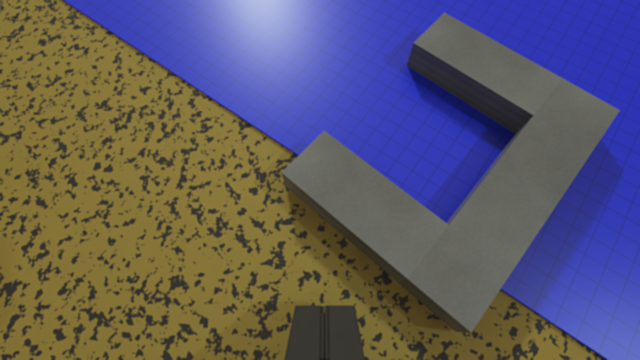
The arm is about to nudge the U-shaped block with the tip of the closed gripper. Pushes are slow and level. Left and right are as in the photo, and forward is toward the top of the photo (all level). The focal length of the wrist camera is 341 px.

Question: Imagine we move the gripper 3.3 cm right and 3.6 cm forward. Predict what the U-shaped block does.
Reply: It slides along with almost no turn.

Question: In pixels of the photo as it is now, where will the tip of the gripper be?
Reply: (405, 234)
